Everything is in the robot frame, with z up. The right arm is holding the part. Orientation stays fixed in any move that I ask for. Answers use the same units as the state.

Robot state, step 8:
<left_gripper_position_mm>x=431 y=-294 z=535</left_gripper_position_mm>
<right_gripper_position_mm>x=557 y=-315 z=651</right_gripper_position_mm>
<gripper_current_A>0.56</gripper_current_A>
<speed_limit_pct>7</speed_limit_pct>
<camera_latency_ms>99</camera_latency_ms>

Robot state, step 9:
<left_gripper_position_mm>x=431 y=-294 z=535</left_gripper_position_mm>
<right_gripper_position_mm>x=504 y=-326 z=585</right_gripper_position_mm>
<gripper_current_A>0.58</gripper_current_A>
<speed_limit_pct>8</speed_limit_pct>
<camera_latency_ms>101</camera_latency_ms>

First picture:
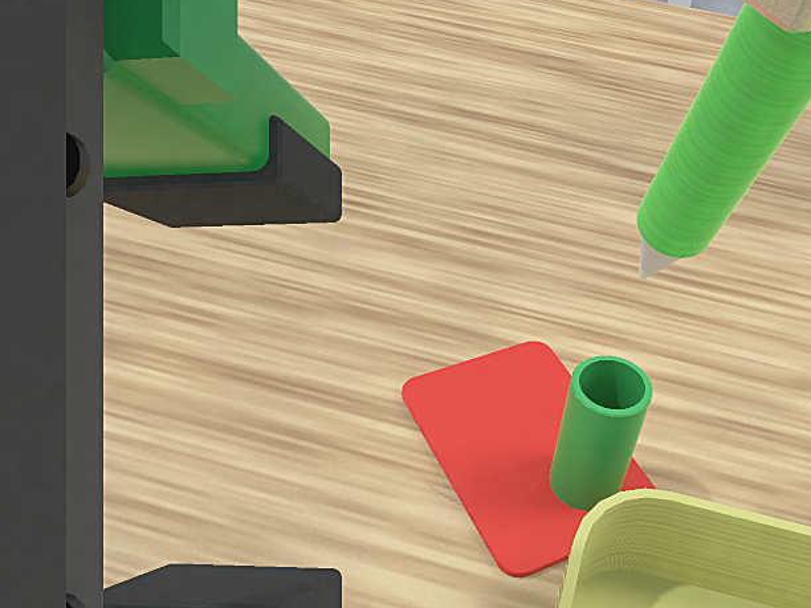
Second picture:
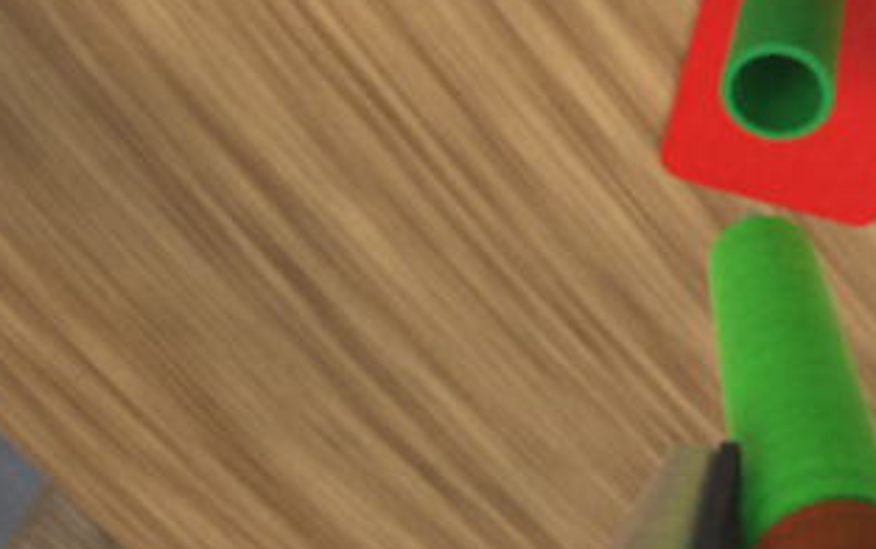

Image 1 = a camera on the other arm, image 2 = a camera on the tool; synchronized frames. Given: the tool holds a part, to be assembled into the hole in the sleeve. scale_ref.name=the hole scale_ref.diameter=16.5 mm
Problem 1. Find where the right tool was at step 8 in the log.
x=557 y=-315 z=651

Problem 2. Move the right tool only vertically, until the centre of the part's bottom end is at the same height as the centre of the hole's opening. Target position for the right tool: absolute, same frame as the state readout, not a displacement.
x=504 y=-326 z=551
